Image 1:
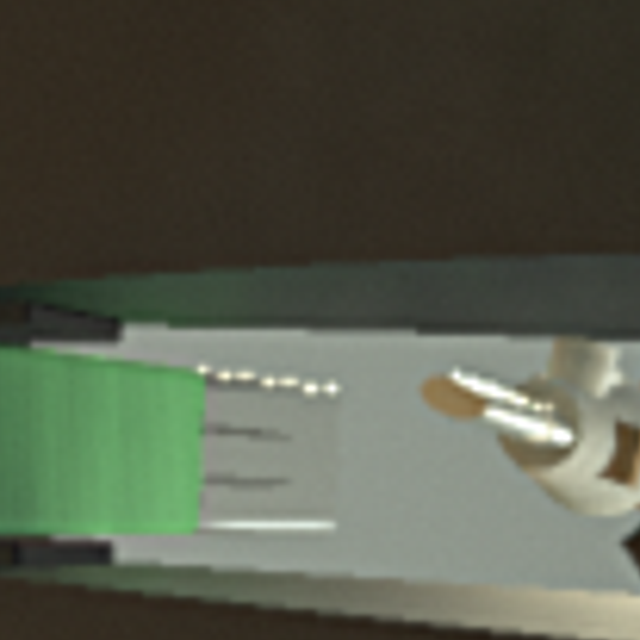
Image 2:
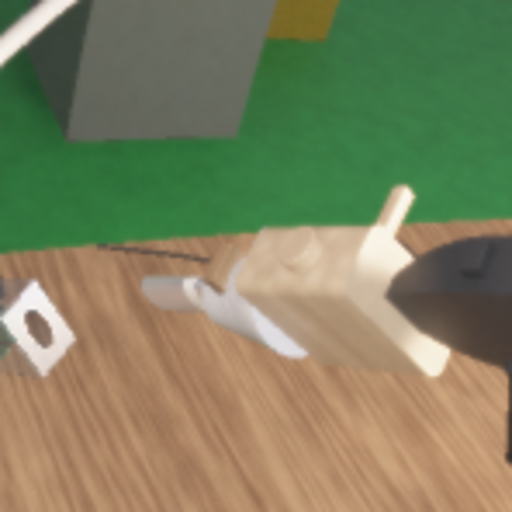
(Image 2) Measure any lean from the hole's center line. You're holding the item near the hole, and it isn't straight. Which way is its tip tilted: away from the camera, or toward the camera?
away
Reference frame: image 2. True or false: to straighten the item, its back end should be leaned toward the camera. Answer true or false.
false
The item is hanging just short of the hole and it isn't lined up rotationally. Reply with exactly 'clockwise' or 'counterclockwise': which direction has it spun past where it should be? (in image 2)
counterclockwise
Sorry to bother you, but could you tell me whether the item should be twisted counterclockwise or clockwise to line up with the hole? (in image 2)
Clockwise
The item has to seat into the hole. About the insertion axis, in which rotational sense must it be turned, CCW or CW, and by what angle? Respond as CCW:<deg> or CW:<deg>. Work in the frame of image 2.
CW:15
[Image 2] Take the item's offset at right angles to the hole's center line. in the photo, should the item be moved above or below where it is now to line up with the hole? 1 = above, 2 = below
2
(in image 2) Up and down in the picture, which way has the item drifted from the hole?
Up
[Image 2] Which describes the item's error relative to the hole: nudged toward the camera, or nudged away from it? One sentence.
It's nudged away from the camera.
